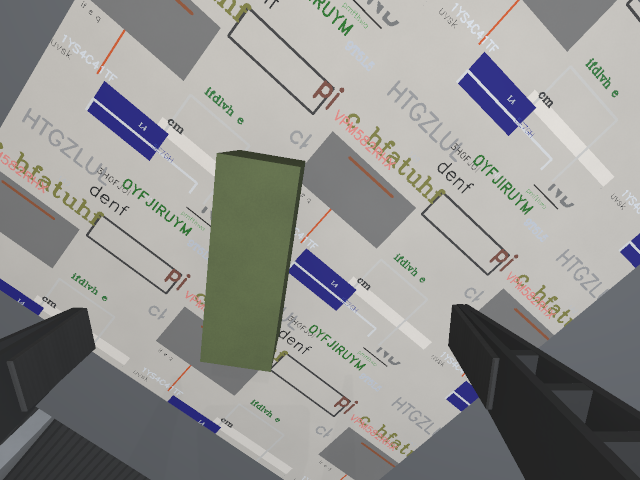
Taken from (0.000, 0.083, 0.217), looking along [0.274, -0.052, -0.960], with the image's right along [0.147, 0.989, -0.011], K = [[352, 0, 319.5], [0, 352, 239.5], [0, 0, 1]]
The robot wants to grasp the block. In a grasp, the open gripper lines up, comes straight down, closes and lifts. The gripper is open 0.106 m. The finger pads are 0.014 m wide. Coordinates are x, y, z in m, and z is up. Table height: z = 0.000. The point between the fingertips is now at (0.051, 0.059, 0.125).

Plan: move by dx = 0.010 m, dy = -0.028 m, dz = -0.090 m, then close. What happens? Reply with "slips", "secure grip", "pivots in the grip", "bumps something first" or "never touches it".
secure grip
